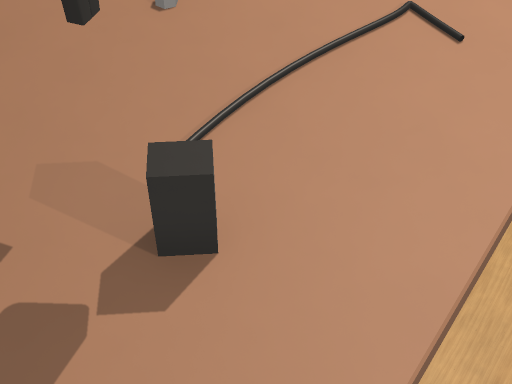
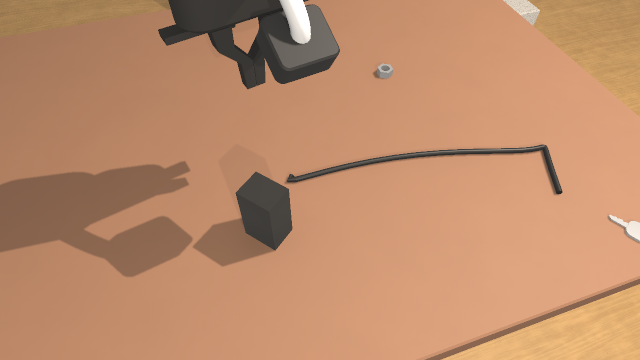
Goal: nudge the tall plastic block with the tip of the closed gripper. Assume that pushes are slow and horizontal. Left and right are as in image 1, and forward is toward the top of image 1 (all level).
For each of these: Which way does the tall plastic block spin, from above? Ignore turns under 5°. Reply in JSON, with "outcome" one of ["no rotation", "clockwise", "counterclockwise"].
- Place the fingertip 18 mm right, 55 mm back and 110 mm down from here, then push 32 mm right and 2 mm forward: {"outcome": "clockwise"}
